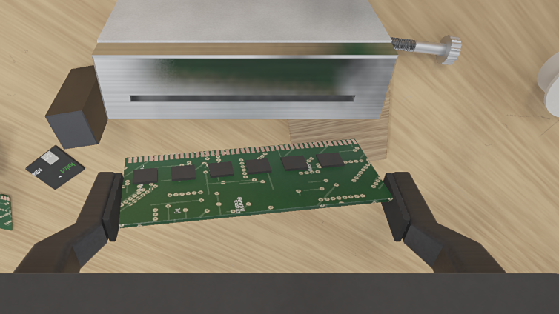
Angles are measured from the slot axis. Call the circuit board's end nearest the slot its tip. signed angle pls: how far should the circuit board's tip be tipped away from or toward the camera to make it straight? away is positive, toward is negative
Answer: -4°
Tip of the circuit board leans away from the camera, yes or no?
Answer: Yes
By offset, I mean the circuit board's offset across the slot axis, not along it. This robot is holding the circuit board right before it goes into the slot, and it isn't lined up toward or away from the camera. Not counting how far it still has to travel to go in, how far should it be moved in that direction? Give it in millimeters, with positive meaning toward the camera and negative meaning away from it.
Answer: +10.2 mm
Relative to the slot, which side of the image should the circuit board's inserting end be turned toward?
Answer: Right
